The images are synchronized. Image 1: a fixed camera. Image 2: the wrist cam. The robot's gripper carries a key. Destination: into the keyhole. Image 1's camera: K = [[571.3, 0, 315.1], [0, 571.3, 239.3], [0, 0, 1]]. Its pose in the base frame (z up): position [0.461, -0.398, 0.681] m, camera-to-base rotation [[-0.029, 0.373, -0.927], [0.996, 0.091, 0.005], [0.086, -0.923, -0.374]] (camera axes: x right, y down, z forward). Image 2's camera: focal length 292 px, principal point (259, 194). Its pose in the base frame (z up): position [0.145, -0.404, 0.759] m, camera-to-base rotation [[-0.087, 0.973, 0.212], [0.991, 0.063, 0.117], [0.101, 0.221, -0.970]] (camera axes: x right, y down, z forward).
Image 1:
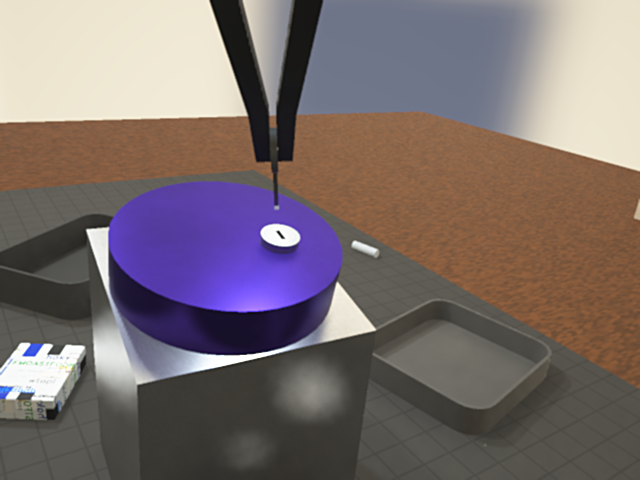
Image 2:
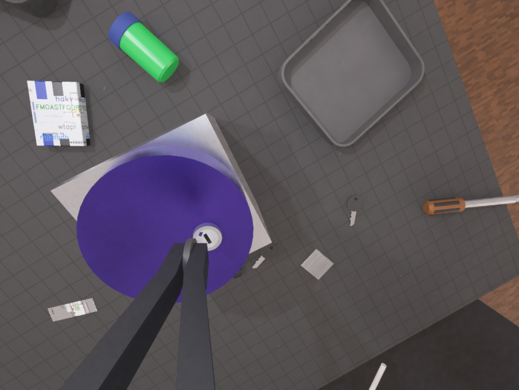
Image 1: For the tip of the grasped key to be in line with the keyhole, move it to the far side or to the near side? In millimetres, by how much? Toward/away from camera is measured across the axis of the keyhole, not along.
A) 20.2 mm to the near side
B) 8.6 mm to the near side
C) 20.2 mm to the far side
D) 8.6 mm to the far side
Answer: B

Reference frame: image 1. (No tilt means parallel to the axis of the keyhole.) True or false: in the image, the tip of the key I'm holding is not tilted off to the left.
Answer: True

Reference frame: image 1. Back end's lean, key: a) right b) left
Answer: b

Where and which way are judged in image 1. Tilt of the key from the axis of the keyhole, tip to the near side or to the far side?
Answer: Near side

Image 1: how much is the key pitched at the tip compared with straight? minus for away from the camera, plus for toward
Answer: +4.7°

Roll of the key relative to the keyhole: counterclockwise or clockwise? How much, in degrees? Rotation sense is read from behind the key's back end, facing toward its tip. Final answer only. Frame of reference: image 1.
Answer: 24.6° clockwise

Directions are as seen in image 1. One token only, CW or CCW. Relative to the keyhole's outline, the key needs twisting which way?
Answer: CCW
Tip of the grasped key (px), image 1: (276, 208)
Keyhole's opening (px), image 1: (280, 234)
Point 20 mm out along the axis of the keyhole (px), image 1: (287, 197)
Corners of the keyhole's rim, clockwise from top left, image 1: (274, 230), (279, 230), (286, 239), (281, 239)
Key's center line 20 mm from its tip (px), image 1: (274, 168)
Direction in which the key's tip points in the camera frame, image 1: [0.01, 0.89, 0.46]
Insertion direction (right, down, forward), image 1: [-0.18, 0.83, 0.53]
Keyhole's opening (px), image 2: (207, 238)
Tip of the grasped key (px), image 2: (201, 233)
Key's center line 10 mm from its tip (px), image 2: (198, 241)
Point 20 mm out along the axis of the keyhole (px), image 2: (208, 257)
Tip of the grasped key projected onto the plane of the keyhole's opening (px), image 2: (201, 226)
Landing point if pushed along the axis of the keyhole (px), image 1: (274, 224)

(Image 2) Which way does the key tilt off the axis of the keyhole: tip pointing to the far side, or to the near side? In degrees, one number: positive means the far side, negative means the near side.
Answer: 5.2
